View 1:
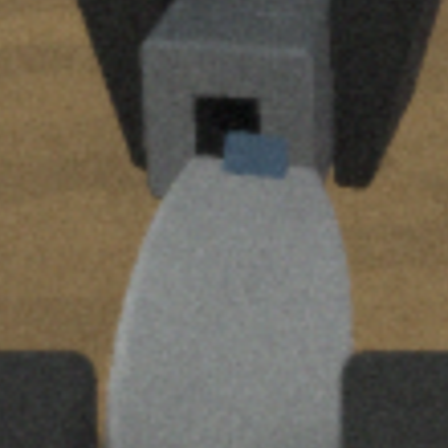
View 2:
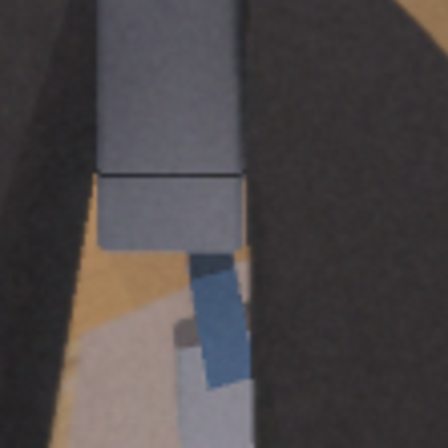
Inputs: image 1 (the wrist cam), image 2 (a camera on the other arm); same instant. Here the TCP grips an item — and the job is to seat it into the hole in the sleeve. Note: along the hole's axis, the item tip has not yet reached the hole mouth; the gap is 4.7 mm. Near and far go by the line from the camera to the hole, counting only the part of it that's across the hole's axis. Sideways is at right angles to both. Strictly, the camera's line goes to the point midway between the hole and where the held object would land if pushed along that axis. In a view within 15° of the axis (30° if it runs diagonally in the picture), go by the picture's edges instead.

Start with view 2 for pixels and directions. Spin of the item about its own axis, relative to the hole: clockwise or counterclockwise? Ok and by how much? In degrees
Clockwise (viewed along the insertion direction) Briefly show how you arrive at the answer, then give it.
Across its tip, its midline runs from (187, 264) to (233, 252)
Matched to the hole, that would run from (187, 263) to (233, 254)
So it's rolled about 7° clockwise
Final answer: 7° clockwise
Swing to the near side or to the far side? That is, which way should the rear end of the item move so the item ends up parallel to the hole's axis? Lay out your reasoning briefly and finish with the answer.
Tip at (210, 258)
10 mm back along its center line: (235, 397)
If it were straight, that would be at (210, 385)
The difference has a component of 15.5 px to the near side
At about 12.85 px/mm, that's 15.5 / 12.85 = 1.2 mm
Its rear end leans asin(1.2 / 10) = 7° that way, so its tip points to the far side
Final answer: far side
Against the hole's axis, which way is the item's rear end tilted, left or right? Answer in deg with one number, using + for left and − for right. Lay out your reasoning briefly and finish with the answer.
Tip at (210, 258)
10 mm back along its center line: (235, 397)
If it were straight, that would be at (210, 385)
The difference has a component of 24.5 px right
At about 13.23 px/mm, that's 24.5 / 13.23 = 1.9 mm
Its rear end leans asin(1.9 / 10) = 11° that way, so its tip points left
Final answer: -11
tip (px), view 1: (254, 162)
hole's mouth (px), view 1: (227, 127)
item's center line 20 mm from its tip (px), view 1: (242, 281)
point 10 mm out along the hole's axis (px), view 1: (186, 196)
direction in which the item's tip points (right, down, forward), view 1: [0.00, -0.33, 0.95]
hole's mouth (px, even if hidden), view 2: (173, 198)
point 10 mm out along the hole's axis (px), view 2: (174, 325)
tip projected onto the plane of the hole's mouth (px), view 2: (210, 198)
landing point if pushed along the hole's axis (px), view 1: (272, 131)
